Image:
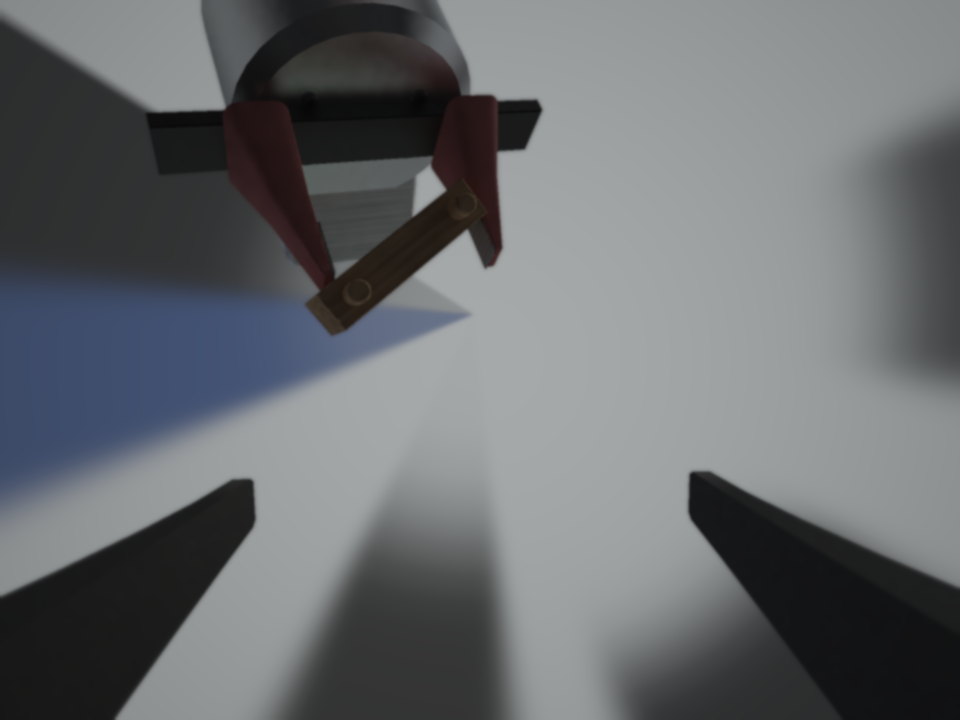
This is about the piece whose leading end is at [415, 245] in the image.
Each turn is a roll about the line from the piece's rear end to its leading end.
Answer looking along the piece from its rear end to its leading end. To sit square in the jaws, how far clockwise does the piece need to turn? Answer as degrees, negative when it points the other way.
-30
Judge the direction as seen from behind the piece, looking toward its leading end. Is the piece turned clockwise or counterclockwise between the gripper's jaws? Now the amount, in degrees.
Clockwise, 30°
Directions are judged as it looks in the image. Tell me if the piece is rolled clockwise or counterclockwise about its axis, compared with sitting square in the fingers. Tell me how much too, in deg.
Counterclockwise, 30°
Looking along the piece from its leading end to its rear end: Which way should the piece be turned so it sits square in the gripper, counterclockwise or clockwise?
Clockwise
